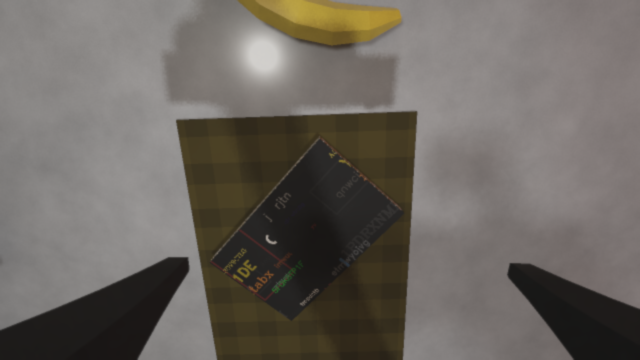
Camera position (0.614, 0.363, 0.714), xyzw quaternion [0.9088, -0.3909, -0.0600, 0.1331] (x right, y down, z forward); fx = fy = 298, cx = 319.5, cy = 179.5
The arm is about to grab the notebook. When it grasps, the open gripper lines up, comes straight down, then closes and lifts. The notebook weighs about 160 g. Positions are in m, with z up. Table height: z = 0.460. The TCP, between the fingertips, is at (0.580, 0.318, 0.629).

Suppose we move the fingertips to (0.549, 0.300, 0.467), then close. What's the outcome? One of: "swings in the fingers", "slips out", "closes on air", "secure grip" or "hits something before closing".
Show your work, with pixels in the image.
Open fingertips: (262, 196) and (381, 198)
Their height above the table: 0.007 m
Way in: a finger hits the notebook at (382, 198).
Answer: hits something before closing

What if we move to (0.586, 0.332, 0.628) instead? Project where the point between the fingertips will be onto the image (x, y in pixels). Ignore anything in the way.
(330, 227)

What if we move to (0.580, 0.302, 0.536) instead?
(353, 199)

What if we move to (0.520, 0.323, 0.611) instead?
(236, 324)

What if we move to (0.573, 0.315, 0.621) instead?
(339, 272)

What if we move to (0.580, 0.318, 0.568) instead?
(338, 200)

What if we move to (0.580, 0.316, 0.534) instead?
(338, 183)

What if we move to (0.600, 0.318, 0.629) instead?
(393, 226)

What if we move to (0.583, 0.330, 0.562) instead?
(325, 178)
